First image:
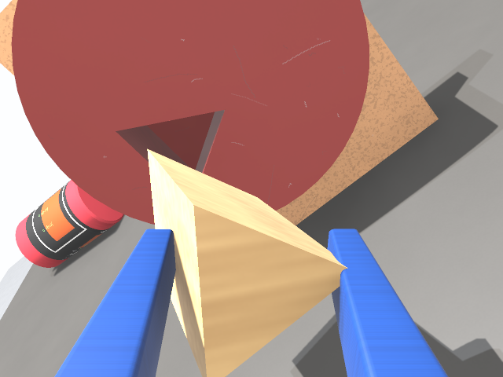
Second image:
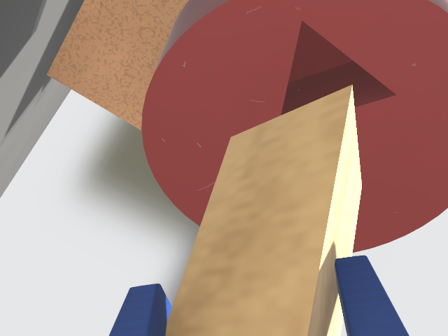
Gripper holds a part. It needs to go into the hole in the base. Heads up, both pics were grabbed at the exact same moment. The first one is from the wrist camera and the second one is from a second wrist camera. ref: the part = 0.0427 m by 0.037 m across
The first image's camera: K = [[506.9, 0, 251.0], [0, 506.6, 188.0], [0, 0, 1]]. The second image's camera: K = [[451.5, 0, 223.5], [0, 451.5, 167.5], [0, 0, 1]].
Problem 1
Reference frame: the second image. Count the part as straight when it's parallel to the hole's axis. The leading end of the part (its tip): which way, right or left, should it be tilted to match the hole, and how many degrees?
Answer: Left, 14°
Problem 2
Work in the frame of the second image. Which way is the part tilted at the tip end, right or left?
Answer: Right
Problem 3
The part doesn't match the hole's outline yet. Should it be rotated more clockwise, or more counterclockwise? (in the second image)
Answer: It should be rotated more counterclockwise.
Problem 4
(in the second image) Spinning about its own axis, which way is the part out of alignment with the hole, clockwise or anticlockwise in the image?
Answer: It's out clockwise.
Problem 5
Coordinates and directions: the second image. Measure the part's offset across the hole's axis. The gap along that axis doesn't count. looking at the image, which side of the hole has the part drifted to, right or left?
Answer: left
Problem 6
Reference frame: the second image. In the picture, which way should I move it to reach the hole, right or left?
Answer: right
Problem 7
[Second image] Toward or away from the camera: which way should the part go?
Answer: Away from the camera
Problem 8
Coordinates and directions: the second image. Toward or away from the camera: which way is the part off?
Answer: Toward the camera
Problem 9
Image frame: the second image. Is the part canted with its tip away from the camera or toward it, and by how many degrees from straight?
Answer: Tip toward the camera, 13°
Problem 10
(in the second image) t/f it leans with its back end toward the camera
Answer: false
